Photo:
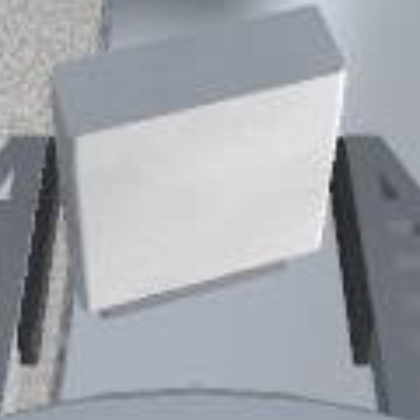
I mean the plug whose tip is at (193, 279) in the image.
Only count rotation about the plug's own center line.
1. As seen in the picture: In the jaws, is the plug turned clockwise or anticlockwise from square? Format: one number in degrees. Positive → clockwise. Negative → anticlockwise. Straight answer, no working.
-17

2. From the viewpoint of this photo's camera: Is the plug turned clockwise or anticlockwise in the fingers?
Anticlockwise

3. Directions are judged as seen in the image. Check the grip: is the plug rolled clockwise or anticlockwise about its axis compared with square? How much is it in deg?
Anticlockwise, 17°

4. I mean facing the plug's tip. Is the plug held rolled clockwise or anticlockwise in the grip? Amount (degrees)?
Clockwise, 17°
